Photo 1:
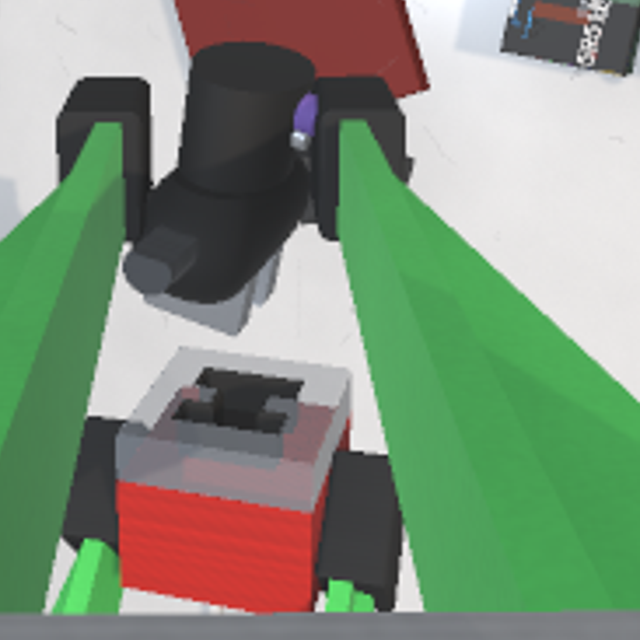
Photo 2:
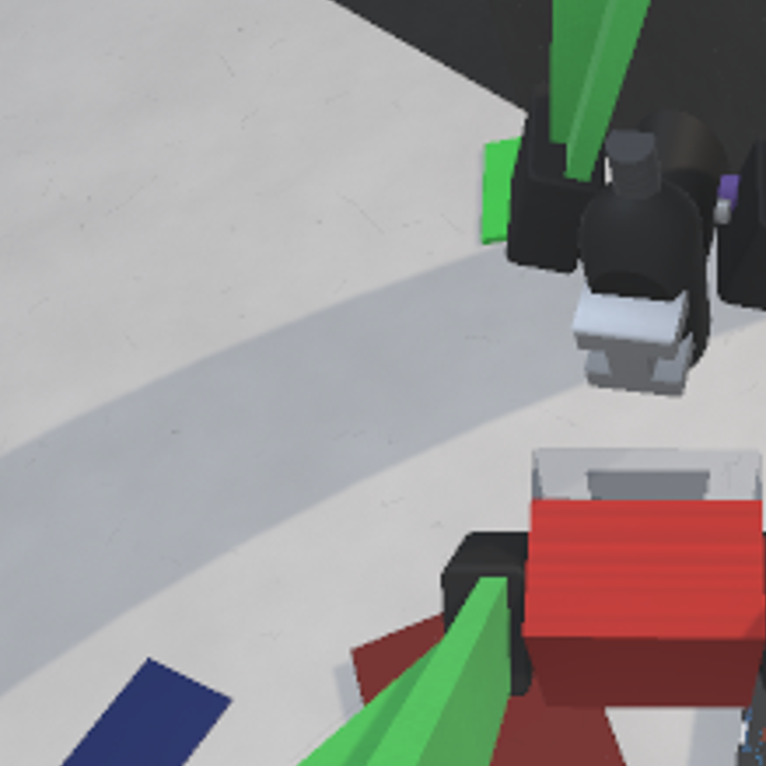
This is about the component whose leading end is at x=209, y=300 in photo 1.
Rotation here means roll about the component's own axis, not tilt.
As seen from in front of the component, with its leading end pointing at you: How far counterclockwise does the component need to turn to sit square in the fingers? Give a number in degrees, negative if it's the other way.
-23

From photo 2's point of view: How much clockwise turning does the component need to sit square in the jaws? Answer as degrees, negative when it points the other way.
23

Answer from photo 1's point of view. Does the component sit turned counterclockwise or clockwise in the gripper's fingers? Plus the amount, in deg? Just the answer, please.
23° clockwise

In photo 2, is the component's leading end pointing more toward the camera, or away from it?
Toward
